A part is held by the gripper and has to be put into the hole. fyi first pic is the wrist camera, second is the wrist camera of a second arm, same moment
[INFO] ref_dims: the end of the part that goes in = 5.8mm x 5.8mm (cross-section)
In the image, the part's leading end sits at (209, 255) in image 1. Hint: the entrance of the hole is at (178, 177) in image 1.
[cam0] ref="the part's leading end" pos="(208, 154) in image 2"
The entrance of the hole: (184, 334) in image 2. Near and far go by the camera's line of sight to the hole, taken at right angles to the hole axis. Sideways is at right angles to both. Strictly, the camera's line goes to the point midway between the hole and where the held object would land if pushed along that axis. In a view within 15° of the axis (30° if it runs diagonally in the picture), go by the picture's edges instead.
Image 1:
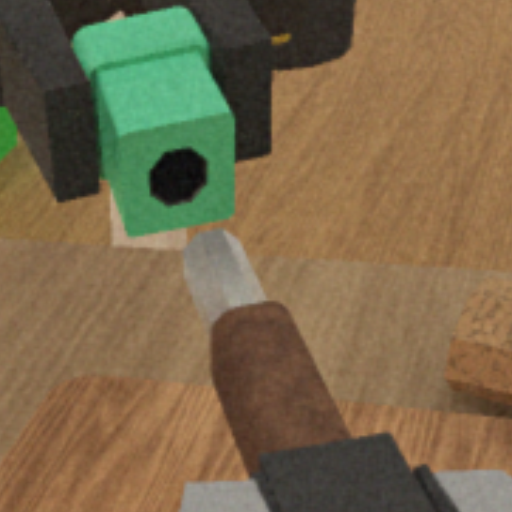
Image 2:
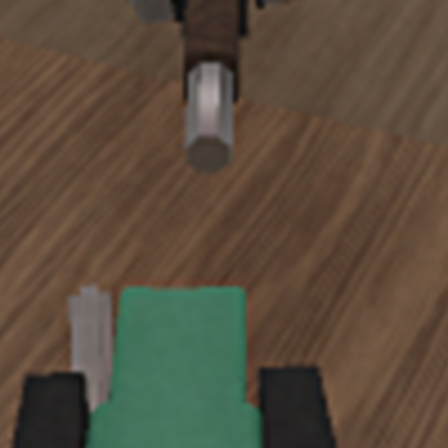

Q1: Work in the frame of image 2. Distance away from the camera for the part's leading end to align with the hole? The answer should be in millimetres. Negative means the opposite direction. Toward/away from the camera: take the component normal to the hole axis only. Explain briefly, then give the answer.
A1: Image 2: tip at (208, 154), hole at (184, 334)
Image 1: tip at (209, 255), hole at (178, 177)
Let g be the gap along the axis, d the offset away from image 2's camera, and s the offset to the right in image 2
s ≈ 1.7 mm
In image 2 it looks 22.3 mm out along the axis: 0.67 g - 0.74 d + 0.01 s = 22.3
In image 1 it looks 8.3 mm out along the axis: 0.48 g + 0.85 d - 0.24 s = 8.3
Solving: g = 27.5 mm, d = -5.3 mm
=> 5.3
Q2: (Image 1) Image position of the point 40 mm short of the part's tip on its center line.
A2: (318, 504)
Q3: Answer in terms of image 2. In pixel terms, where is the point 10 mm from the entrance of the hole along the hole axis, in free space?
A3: (188, 277)
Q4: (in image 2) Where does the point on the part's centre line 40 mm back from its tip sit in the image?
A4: (213, 1)
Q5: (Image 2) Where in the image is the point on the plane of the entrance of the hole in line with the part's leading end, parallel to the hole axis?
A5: (202, 299)
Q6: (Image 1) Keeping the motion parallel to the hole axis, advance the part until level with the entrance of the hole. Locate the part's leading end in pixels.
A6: (159, 139)
